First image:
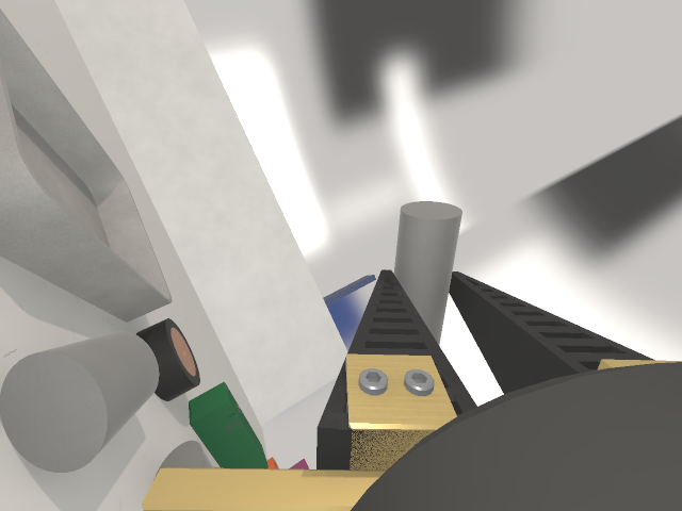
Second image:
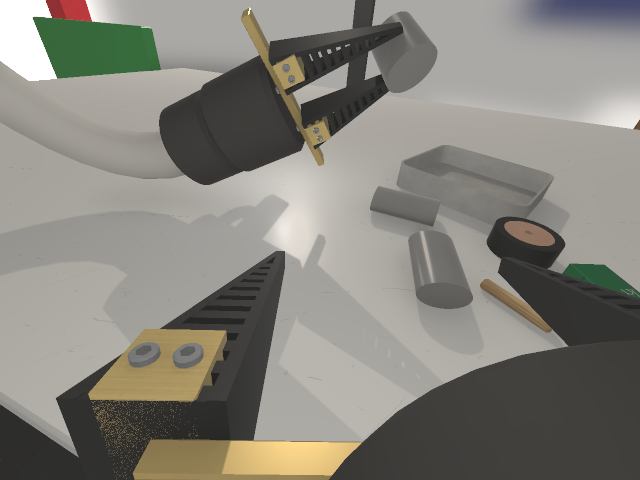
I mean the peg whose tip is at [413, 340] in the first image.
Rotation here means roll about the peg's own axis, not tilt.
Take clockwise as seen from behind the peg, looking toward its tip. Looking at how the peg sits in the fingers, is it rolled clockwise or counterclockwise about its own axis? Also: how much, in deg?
Clockwise, 23°
